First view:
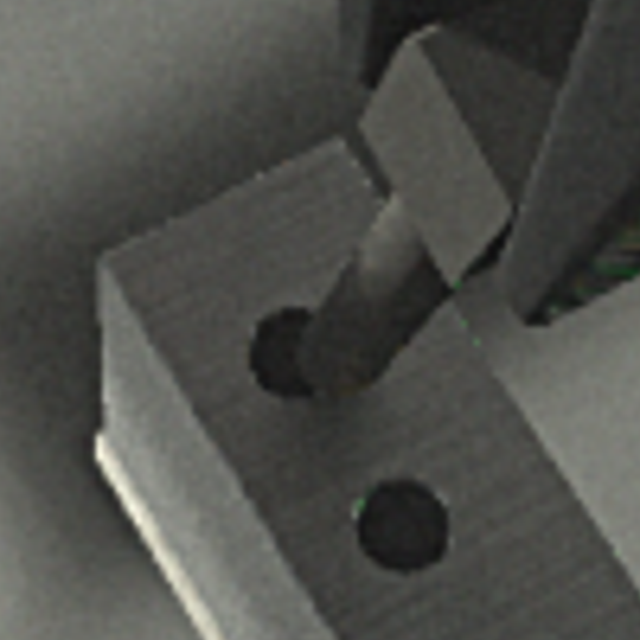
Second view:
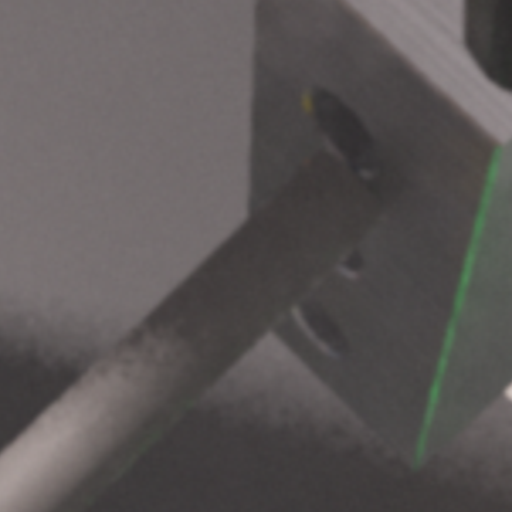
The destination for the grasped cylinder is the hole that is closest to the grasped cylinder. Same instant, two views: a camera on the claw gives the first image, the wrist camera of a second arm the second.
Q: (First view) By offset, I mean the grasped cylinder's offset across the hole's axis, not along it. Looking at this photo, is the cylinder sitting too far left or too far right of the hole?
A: It's sitting too far right.
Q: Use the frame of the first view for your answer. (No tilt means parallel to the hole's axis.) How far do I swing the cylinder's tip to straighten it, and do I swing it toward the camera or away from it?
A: 8°, toward the camera
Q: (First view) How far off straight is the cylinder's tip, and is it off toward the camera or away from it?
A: 8°, away from the camera
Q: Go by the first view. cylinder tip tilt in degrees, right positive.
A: -7
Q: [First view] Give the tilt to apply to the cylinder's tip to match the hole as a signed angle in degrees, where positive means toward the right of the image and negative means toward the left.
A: +7°
